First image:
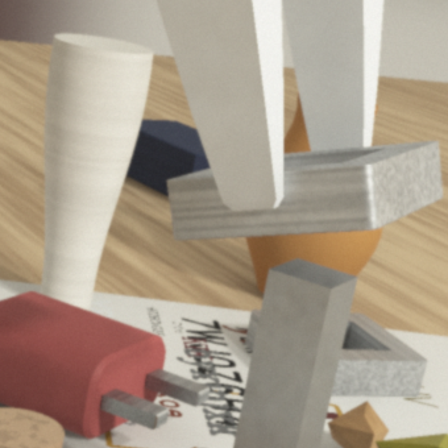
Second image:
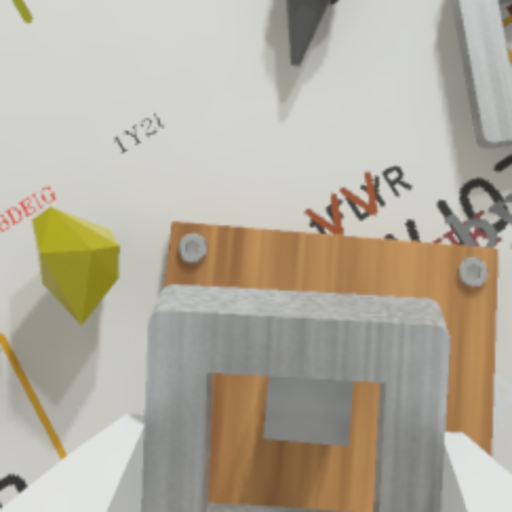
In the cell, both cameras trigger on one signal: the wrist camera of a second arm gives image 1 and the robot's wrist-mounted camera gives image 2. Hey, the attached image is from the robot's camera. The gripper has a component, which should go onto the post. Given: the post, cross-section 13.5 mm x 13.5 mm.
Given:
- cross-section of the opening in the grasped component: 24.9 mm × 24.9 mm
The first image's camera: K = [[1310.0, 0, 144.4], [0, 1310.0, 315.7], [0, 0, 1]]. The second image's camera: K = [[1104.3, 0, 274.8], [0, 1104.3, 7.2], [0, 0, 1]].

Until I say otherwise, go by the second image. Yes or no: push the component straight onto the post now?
No. Swing the component's back end 18 deg up in the image, pivoting on its leading end. Then guide it straight on.
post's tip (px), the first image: (313, 272)
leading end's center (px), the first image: (311, 218)
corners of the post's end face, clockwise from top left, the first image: (269, 269), (297, 258), (357, 276), (331, 288)
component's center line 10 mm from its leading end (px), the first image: (306, 168)
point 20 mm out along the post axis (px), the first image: (334, 175)
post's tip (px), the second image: (309, 397)
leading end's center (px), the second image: (294, 427)
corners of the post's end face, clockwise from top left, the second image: (270, 349), (354, 357), (348, 446), (263, 438)
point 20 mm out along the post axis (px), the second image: (308, 409)
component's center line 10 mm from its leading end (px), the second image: (292, 458)
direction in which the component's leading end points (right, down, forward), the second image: [0.04, -0.06, 1.00]
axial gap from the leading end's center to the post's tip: 10.0 mm
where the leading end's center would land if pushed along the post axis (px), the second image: (295, 420)
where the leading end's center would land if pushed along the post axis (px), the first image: (301, 266)
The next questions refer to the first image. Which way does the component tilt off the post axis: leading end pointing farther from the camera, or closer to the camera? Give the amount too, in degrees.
closer, 6 deg
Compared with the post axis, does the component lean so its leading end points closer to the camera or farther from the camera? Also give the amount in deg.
closer, 6 deg
